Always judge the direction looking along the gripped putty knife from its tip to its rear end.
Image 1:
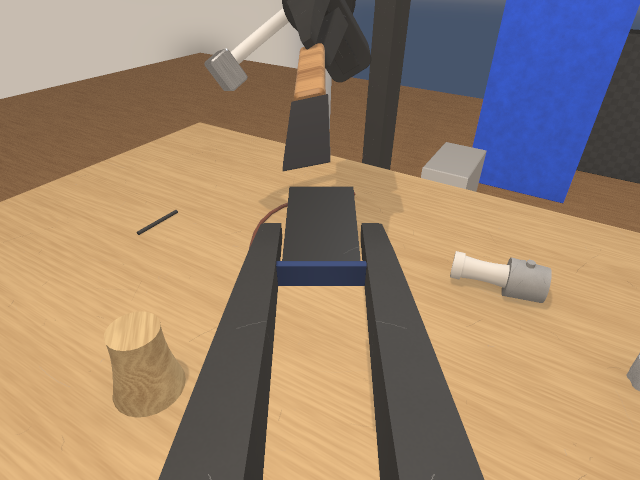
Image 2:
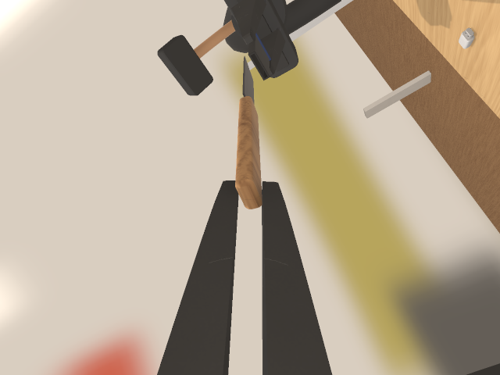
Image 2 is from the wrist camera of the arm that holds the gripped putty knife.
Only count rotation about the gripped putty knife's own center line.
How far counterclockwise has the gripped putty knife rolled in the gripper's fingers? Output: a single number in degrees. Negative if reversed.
-20
